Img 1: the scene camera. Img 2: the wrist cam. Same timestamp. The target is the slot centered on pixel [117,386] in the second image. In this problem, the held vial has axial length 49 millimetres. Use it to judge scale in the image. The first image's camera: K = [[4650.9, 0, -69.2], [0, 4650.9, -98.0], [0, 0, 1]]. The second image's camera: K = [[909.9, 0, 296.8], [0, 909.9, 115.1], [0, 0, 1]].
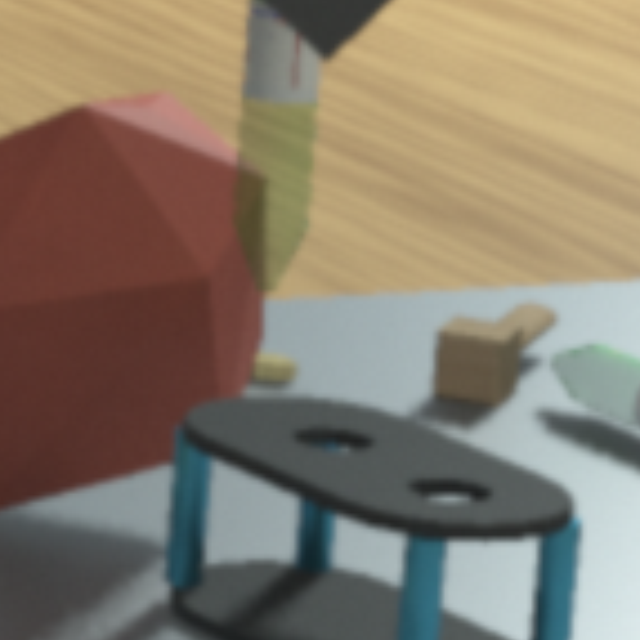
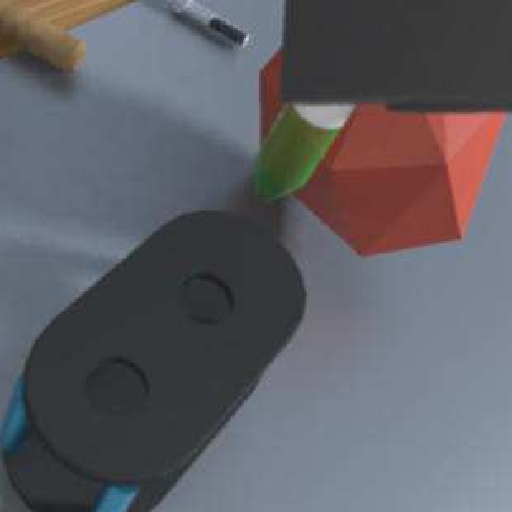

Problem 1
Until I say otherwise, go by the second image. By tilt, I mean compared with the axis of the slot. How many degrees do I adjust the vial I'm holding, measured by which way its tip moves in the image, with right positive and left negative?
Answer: 1.8°
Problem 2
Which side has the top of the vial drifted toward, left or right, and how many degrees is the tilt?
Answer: Right, 1.8°
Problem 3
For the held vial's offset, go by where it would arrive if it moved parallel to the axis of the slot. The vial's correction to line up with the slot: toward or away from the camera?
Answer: Toward
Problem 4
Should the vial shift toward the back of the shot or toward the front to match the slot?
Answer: Toward the front
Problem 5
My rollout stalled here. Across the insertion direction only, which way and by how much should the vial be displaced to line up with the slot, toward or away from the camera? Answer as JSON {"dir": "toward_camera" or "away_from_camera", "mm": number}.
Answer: {"dir": "toward_camera", "mm": 35.0}
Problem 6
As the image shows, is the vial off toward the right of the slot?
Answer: Yes
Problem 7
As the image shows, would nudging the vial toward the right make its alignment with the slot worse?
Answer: Yes
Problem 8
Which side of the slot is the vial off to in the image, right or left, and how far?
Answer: Right, 6.4 mm
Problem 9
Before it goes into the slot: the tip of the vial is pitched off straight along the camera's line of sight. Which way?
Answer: Toward the lens
